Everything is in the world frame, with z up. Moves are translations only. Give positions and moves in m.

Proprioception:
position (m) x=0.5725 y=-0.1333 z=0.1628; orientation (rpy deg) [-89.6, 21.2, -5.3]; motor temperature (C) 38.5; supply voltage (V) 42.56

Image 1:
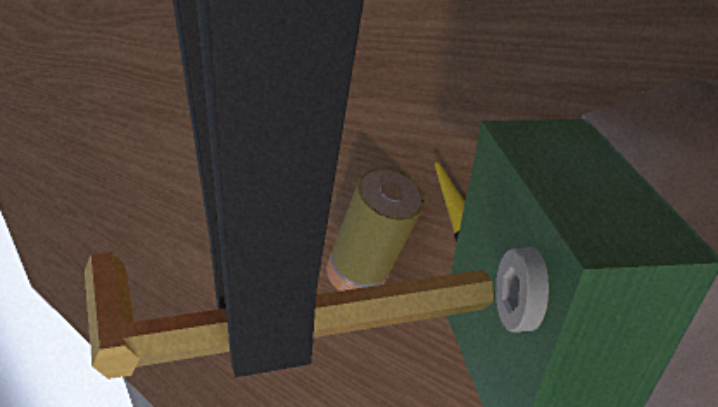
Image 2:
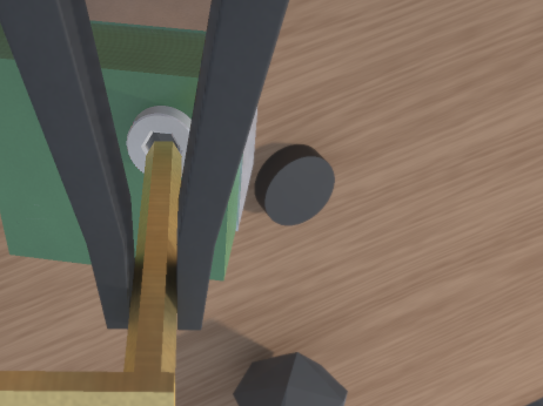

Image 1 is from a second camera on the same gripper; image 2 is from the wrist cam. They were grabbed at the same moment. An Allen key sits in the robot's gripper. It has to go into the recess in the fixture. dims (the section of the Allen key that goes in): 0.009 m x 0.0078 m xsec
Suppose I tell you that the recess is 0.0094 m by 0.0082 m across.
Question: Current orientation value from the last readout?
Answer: [-89.6, 21.2, -5.3]
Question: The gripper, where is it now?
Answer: x=0.5725 y=-0.1333 z=0.1628
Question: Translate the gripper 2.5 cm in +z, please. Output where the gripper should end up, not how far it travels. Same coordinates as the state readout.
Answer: x=0.5725 y=-0.1333 z=0.1878
